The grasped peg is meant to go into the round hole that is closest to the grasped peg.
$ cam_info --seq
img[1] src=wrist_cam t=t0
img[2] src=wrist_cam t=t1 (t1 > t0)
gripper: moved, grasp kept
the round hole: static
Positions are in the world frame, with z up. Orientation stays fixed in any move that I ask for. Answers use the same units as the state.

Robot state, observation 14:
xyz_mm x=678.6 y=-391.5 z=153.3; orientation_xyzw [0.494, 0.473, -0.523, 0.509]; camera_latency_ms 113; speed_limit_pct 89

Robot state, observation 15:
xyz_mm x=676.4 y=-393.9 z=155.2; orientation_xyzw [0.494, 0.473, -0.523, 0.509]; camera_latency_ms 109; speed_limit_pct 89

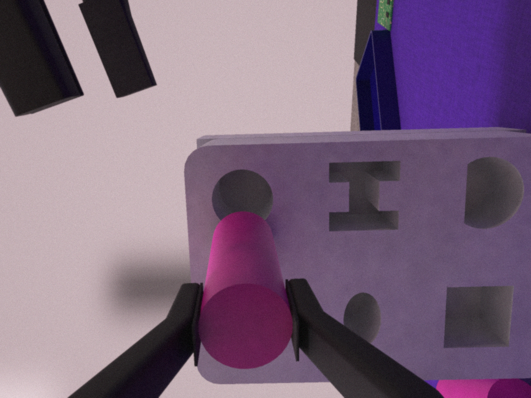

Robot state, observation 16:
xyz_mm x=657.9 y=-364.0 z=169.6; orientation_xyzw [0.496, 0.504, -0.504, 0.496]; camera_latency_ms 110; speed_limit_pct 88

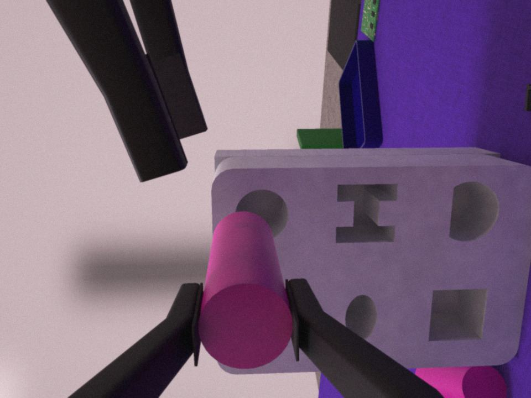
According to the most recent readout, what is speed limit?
88%
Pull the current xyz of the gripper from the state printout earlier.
x=657.9 y=-364.0 z=169.6
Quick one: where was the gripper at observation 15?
x=676.4 y=-393.9 z=155.2
